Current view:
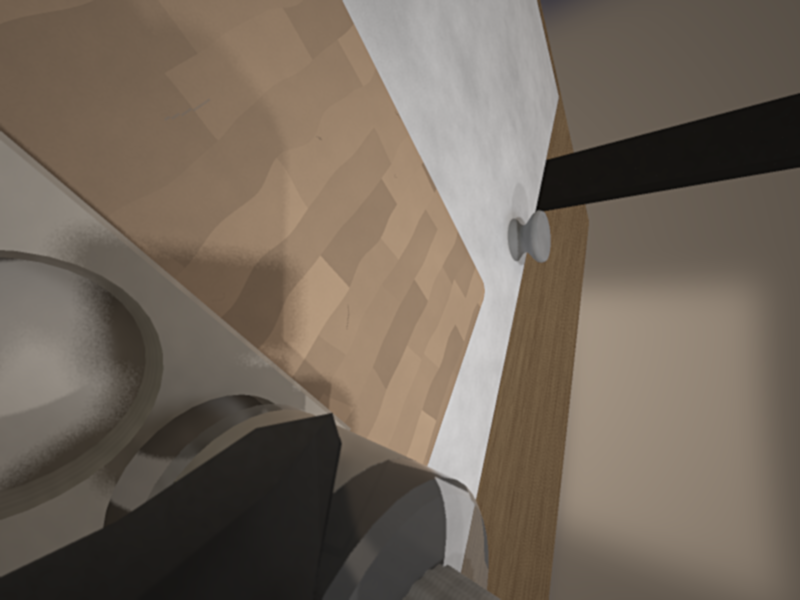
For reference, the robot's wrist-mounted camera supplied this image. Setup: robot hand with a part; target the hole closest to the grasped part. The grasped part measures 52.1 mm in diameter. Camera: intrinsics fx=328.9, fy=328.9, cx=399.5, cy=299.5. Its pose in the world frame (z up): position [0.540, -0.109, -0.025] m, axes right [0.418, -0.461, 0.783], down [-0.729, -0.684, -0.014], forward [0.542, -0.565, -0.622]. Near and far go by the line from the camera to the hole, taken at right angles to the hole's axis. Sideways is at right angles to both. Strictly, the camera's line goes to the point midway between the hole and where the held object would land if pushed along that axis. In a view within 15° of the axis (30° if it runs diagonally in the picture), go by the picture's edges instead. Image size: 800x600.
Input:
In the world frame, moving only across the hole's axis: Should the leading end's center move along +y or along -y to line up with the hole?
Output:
+y

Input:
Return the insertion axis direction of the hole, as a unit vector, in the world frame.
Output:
[0.00, 0.00, -1.00]

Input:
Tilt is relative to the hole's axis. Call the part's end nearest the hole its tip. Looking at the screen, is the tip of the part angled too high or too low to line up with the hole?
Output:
Too high

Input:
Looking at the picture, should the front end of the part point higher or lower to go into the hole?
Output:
lower

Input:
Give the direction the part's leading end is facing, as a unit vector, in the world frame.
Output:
[0.07, -0.01, -1.00]

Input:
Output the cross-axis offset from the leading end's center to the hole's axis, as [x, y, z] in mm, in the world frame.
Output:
[-1.7, 0.9, 0.0]

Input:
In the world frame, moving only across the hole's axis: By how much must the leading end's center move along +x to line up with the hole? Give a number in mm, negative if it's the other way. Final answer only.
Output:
-1.7

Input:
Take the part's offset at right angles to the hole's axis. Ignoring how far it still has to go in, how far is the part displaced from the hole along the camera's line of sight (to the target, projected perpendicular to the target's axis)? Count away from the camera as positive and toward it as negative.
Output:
+0.7 mm

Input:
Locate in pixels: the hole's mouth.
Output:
(222, 487)

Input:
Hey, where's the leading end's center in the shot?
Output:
(249, 497)

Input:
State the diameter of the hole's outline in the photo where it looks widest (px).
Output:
238

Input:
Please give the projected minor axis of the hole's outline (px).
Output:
153

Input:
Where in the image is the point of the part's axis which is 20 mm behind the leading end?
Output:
(286, 533)

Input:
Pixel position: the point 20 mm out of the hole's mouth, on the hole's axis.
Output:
(256, 513)

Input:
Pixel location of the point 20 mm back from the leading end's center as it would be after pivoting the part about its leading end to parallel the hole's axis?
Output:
(291, 527)

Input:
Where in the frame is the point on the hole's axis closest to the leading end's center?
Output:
(243, 503)

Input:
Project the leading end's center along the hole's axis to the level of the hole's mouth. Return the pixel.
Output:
(228, 482)
